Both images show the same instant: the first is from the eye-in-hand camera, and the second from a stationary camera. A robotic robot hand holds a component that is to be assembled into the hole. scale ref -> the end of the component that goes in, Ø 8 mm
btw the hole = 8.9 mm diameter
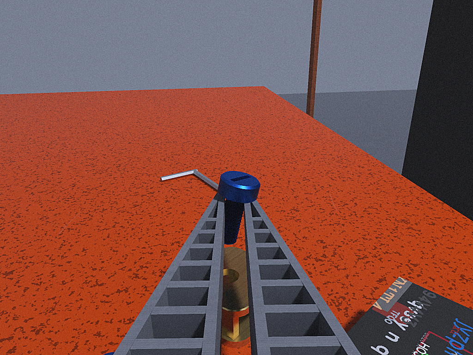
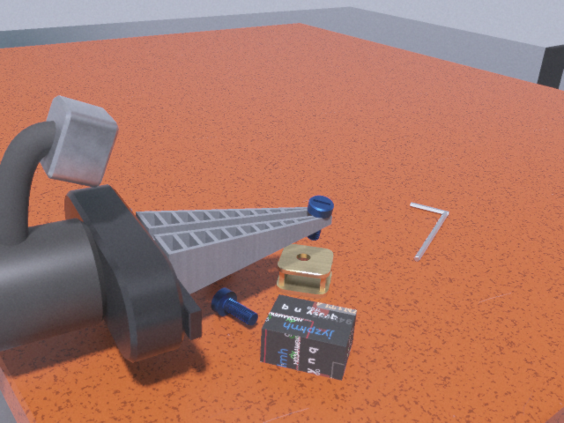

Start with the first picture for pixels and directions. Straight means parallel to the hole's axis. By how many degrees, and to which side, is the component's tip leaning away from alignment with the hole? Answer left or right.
13 degrees, left

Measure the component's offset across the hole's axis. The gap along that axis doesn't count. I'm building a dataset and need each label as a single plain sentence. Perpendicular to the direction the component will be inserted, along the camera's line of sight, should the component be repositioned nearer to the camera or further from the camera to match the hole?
It should be repositioned nearer to the camera.

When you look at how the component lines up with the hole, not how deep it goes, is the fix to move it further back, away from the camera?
No
